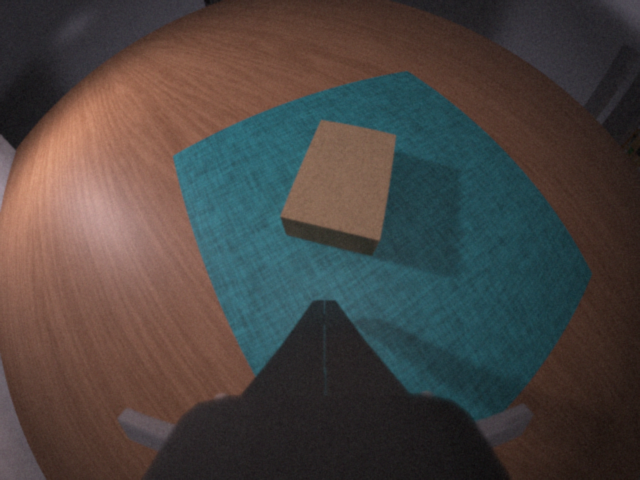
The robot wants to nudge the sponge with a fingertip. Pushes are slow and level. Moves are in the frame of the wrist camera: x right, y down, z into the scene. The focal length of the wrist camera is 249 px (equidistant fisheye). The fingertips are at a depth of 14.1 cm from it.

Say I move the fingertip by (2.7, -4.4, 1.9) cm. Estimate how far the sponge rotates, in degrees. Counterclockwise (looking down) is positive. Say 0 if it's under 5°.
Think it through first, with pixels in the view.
The push goes from (324, 302) to (364, 228).
In the view, it goes mostly up.
The center of mass is at (345, 180).
The push's line passes right of the center of mass.
Pushing up, right of the center of mass, turns it counterclockwise.
Answer: 10

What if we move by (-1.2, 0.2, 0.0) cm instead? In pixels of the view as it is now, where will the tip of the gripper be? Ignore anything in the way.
(303, 306)

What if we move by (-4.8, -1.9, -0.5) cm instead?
(239, 271)

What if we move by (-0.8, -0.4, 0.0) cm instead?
(310, 295)
